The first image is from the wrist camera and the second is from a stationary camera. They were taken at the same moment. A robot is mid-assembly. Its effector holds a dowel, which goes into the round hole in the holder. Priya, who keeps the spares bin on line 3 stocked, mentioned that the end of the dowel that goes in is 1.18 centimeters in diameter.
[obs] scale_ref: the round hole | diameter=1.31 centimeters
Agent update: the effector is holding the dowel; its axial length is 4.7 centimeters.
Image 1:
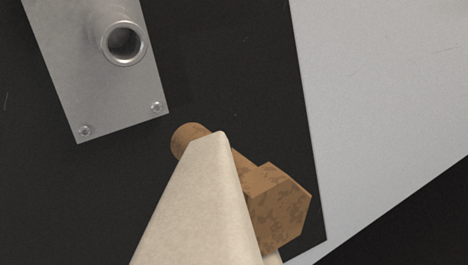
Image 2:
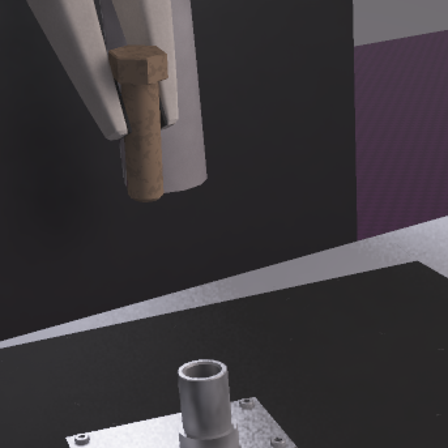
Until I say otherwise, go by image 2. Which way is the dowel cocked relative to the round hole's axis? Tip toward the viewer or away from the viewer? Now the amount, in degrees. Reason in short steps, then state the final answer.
If it were straight, the dowel would be seen about 74° from end-on
It's seen about 70° from end-on
Its rear end leans 74 - 70 = 4° toward the viewer, so its tip points away from the viewer
So: 4° away
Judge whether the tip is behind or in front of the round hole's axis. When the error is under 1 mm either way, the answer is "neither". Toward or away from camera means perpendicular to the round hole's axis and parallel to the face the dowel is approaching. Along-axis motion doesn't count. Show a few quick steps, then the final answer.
Image 2: tip at x=146, y=197, round hole at x=202, y=369
Image 1: tip at x=187, y=140, round hole at x=124, y=44
Let g be the gap along the axis, d the offset away from image 2's camera, and s the offset to the right in image 2
s ≈ -13.0 mm
In image 2 it looks 58.4 mm out along the axis: 0.91 g + 0.42 d + 0.01 s = 58.4
In image 1 it looks -5.0 mm across the axis (right is positive): -0.77 d + 0.63 s = -5.0
Solving: g = 66.2 mm, d = -4.1 mm
So: In front
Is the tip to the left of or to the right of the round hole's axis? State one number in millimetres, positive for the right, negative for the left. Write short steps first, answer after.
Tip at x=146, y=197, round hole at x=202, y=369
Gap along the axis ≈ 66.2 mm
Pushed straight in, it lands at x=167, y=378
Its miss has a component of 35.8 px to the left
Scale that way ≈ 2.75 px/mm
Offset = 35.8 / 2.75 = 13.0 mm
So: -13.0
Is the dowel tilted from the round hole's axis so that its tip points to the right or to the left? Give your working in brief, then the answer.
Tip at x=146, y=197
30 mm back along its center line: x=140, y=106
If it were straight, that would be at x=135, y=104
The difference has a component of 5.3 px to the right
At about 3.16 px/mm, that's 5.3 / 3.16 = 1.7 mm
Its rear end leans asin(1.7 / 30) = 3° that way, so its tip points to the left
So: Left
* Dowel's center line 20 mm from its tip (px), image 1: x=218, y=167
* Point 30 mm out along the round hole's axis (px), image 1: x=142, y=64
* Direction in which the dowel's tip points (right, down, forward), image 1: [-0.48, -0.32, 0.82]
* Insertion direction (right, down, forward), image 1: [-0.41, -0.38, 0.83]
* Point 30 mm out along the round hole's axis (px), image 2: x=194, y=292
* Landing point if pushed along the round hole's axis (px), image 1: x=136, y=75
